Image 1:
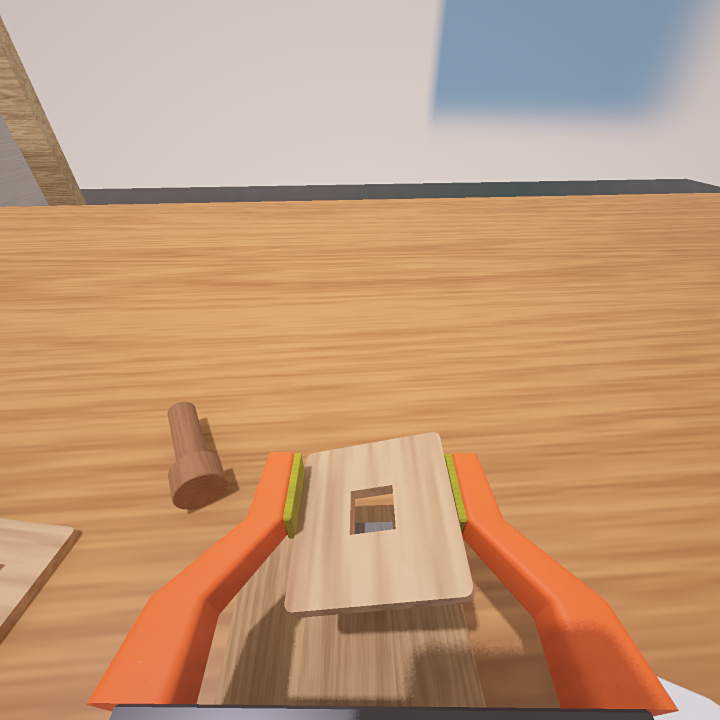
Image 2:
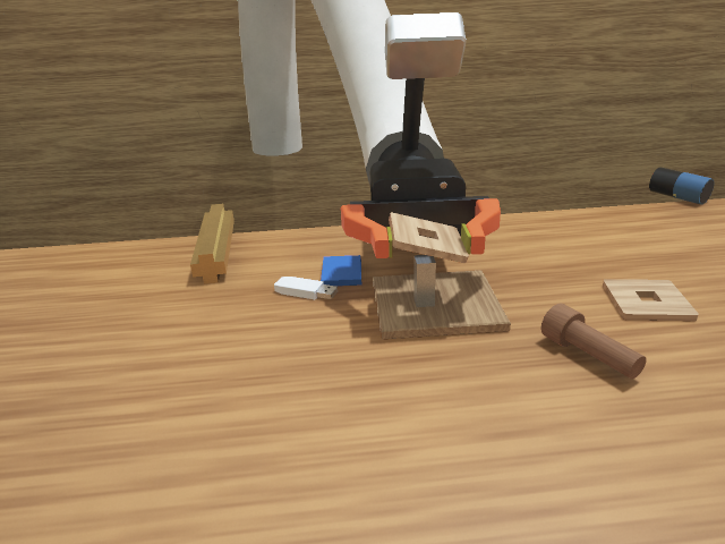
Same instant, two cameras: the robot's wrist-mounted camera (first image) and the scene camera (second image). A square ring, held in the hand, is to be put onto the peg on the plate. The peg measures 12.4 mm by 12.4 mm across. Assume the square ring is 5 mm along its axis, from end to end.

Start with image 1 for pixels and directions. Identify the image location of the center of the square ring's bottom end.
(376, 516)

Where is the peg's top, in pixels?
(375, 541)

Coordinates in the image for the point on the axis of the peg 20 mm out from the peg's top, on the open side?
(377, 508)

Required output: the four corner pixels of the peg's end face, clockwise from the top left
(355, 523), (392, 521), (396, 561), (356, 563)

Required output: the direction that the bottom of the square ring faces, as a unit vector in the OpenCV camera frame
[0.28, 0.75, 0.59]

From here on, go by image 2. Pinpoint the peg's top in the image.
(424, 259)

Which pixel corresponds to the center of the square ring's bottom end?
(425, 240)

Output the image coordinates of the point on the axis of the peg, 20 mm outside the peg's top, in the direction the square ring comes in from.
(425, 231)

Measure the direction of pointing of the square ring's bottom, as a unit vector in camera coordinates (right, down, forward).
[-0.24, 0.86, 0.44]

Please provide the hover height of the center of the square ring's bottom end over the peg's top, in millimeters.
14.0

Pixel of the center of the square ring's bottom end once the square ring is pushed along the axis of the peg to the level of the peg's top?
(425, 259)

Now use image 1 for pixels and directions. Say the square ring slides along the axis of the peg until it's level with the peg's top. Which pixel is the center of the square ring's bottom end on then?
(374, 538)

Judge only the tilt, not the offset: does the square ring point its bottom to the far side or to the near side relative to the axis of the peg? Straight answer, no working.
far side

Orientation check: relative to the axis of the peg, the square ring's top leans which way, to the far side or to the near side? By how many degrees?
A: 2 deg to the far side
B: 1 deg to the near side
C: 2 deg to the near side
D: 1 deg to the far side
C

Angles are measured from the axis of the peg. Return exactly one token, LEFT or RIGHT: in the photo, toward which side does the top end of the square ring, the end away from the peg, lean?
LEFT

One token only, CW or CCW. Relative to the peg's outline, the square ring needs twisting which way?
CCW

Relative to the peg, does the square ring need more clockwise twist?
No.

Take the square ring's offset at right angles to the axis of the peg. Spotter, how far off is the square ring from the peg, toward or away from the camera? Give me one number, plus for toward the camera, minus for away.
-0.8 mm

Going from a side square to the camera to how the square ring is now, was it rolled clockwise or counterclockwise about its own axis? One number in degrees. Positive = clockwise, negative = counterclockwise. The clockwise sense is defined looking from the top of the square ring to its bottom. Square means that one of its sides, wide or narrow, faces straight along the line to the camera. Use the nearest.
25

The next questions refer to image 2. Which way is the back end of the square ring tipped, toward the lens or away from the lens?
Away from the lens

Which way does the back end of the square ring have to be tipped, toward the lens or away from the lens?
Toward the lens

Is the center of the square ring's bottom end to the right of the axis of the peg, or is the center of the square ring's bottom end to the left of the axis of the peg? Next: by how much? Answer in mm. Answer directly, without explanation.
0.2 mm right

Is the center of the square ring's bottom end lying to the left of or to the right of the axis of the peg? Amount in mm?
0.2 mm right
